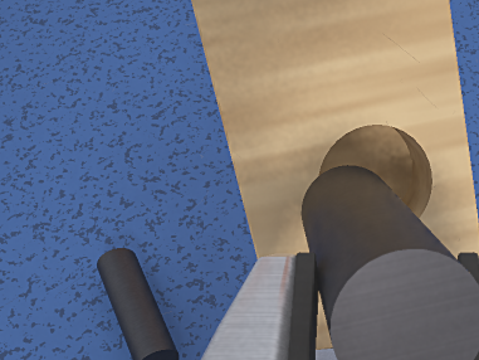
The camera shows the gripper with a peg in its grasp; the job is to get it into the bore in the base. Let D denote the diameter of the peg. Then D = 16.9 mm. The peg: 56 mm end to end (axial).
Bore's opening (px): (375, 184)
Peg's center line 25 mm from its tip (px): (368, 249)
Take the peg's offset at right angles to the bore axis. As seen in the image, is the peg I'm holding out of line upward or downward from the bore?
downward
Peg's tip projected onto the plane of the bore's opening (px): (344, 207)
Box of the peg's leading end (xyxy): [301, 165, 394, 257]
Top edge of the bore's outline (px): (376, 124)
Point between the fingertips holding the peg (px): (386, 268)
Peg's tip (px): (348, 212)
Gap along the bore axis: 4.4 mm
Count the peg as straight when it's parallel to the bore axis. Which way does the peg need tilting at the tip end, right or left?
Left
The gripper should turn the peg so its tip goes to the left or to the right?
So the tip goes to the left.
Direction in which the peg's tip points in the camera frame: [-0.15, -0.33, 0.93]
